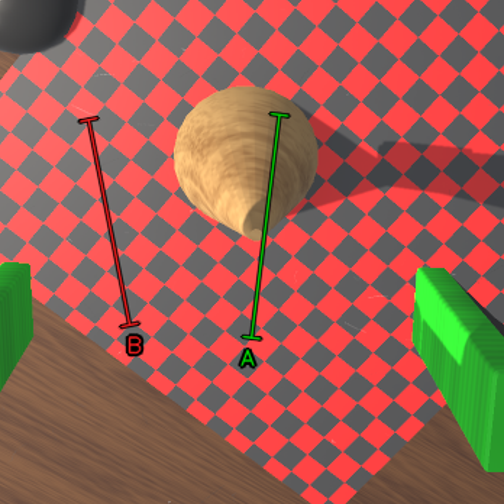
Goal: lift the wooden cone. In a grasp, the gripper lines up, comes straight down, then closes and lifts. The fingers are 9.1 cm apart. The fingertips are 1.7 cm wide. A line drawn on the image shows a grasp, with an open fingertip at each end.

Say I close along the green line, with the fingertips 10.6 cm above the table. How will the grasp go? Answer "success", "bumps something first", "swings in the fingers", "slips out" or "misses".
success
